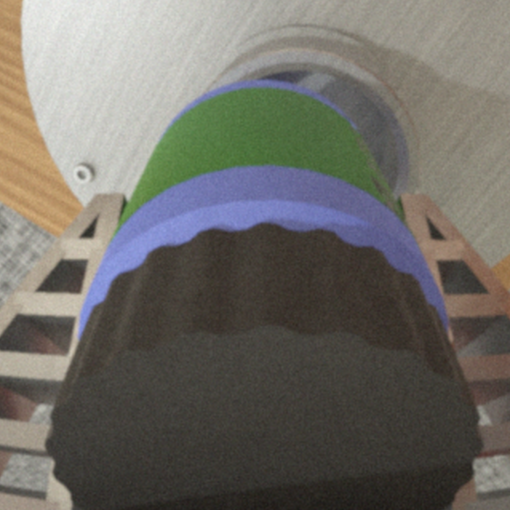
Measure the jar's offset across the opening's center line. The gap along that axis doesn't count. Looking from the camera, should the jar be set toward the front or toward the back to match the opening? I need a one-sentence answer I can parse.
It should be set toward the back.
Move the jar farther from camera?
Yes
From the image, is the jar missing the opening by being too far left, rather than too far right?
Yes
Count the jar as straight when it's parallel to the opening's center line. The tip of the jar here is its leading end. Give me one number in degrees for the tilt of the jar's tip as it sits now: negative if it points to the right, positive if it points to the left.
+6°
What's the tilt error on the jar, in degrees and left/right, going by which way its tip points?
6° left
